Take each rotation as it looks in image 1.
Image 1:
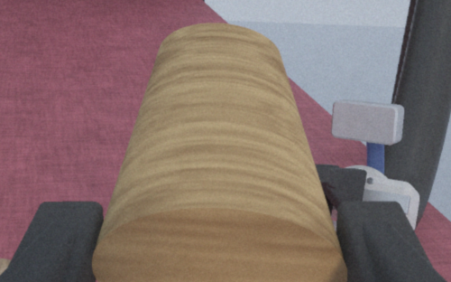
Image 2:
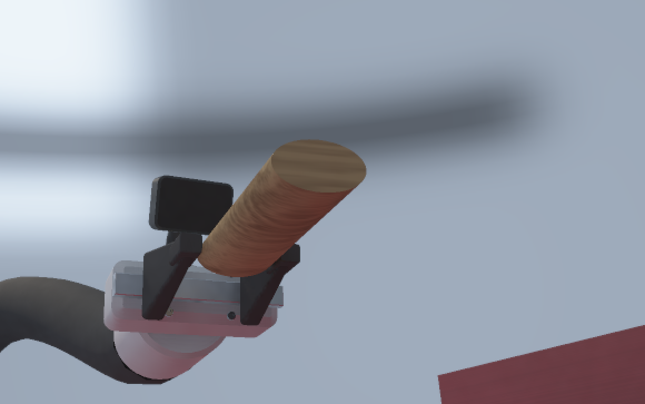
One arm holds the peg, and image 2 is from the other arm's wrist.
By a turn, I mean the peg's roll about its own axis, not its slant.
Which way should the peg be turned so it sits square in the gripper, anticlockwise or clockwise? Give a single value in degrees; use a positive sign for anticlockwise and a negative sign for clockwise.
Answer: 5
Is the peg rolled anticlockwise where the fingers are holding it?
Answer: No
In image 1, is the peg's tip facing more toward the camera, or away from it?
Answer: Away
